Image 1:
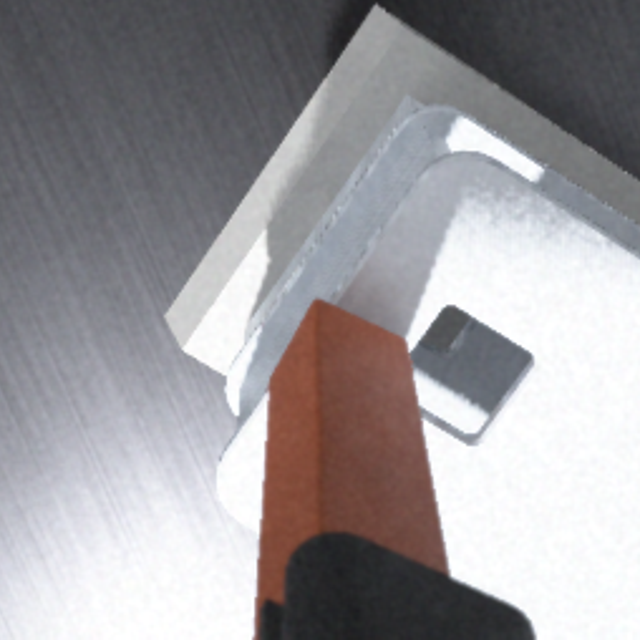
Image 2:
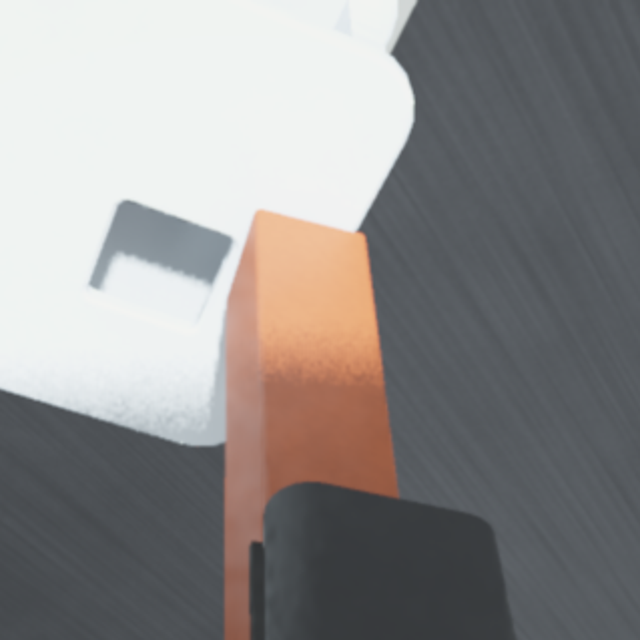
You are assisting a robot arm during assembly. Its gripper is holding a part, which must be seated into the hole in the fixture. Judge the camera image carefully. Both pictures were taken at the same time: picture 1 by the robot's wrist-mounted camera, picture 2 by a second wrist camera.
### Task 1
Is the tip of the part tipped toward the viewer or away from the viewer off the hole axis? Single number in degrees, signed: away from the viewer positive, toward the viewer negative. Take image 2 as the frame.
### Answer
2
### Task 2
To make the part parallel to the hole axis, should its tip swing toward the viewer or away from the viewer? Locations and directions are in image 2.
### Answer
toward
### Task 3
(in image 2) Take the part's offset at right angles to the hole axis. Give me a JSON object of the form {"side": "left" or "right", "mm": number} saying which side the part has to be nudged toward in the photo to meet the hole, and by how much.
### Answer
{"side": "left", "mm": 12}
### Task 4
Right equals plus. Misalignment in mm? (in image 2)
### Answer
12 mm
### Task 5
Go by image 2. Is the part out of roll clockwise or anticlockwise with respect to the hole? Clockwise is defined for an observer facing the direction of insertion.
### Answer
anticlockwise
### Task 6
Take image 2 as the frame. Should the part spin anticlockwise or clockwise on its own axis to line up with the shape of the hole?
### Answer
clockwise
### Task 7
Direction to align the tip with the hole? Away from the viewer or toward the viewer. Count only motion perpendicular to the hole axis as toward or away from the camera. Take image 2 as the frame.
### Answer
away
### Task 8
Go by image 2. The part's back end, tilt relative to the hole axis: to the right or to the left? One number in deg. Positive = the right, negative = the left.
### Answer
1
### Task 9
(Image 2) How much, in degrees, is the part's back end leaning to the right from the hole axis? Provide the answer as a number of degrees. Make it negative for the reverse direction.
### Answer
1
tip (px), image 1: [338, 360]
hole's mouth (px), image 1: [462, 375]
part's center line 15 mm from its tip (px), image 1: [343, 459]
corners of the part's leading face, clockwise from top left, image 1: [315, 294], [410, 339], [360, 424], [266, 381]
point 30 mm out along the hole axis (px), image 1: [539, 603]
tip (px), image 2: [294, 268]
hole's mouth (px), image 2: [158, 269]
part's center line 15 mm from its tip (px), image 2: [300, 376]
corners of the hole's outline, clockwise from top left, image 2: [119, 199], [237, 241], [194, 333], [83, 297]
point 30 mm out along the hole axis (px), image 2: [137, 521]
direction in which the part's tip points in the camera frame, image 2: [0.00, -0.74, 0.67]
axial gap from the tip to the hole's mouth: 0 mm
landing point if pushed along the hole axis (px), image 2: [294, 265]
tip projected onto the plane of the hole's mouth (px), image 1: [337, 358]
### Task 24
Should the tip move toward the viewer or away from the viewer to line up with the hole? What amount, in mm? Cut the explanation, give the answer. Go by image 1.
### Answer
away, 4 mm
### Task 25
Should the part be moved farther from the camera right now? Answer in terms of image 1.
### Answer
Yes
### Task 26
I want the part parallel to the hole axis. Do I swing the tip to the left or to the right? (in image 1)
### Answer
left
